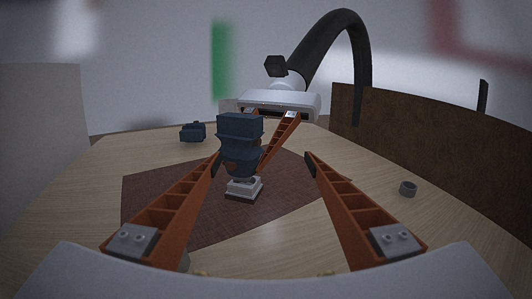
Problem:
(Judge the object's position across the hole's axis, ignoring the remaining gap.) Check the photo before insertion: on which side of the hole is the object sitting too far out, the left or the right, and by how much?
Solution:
The left, 4 mm
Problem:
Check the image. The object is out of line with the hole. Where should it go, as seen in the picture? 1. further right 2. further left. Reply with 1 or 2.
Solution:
1
